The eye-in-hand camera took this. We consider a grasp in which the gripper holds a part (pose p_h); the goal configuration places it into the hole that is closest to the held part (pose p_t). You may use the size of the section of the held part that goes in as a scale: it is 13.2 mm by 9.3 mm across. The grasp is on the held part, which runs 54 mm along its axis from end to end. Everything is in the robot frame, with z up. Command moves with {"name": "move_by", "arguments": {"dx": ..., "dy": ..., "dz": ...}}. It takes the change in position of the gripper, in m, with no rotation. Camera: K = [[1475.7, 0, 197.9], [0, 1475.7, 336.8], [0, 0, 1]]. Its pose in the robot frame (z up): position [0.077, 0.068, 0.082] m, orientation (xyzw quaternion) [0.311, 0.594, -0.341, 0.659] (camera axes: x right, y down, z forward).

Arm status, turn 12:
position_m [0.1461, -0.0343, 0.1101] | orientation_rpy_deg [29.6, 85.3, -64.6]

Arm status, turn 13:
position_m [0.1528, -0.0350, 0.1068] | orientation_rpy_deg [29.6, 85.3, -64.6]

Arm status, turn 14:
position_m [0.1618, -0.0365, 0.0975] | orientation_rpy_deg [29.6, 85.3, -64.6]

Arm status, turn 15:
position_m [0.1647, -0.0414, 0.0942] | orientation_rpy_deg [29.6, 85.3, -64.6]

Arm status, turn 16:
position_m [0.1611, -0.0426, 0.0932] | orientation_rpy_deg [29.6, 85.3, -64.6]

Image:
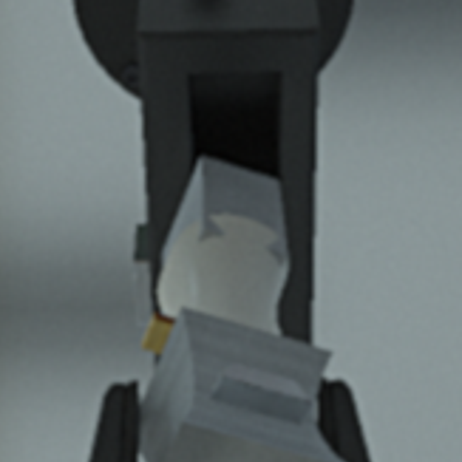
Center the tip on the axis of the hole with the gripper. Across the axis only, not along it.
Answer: {"name": "move_by", "arguments": {"dx": -0.0024, "dy": -0.0002, "dz": -0.0022}}
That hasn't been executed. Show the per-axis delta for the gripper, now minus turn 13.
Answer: [0.0083, -0.0076, -0.0136]
